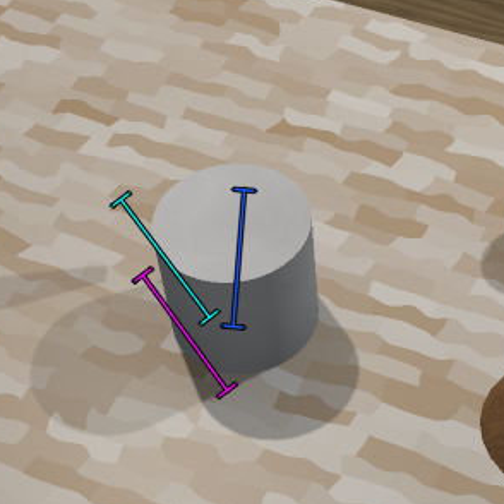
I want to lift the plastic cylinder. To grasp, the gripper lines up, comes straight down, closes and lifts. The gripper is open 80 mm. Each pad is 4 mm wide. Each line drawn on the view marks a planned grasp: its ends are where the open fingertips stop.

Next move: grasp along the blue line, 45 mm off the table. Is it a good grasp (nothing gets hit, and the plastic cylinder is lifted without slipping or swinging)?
Yes.
